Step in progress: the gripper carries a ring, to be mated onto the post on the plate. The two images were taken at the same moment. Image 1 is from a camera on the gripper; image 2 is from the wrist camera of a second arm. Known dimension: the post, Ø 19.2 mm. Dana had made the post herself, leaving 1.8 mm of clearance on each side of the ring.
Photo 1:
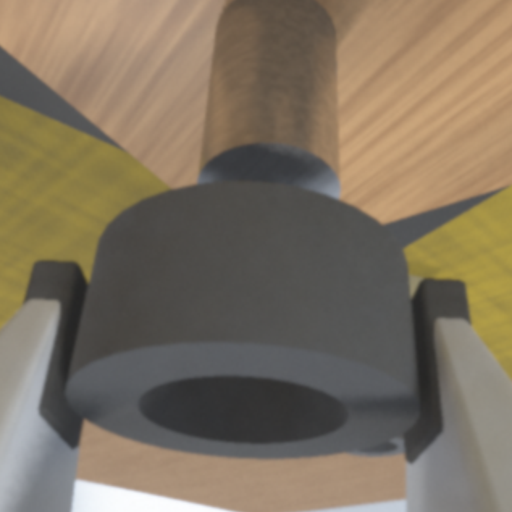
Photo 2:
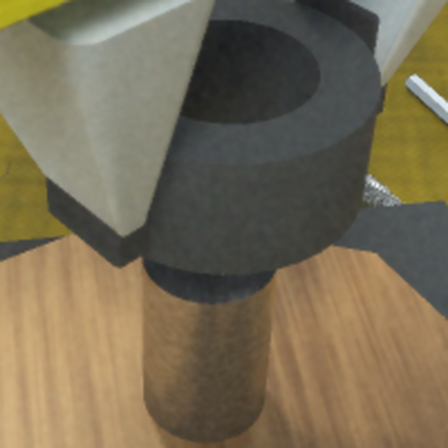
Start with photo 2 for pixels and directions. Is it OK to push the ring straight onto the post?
Yes. It's lined up and straight, so slide it straight on.
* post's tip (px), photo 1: [268, 191]
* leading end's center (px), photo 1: [252, 277]
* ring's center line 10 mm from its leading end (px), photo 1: [247, 352]
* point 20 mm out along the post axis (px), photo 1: [262, 327]
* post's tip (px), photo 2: [209, 254]
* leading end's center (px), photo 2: [221, 177]
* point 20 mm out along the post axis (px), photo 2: [214, 141]
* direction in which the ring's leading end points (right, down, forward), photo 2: [-0.01, 0.77, 0.64]
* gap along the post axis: 13.3 mm
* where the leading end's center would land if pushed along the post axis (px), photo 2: [217, 249]
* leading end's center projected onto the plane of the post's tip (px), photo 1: [257, 191]

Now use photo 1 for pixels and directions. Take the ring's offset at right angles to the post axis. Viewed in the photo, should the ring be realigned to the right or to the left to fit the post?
Right
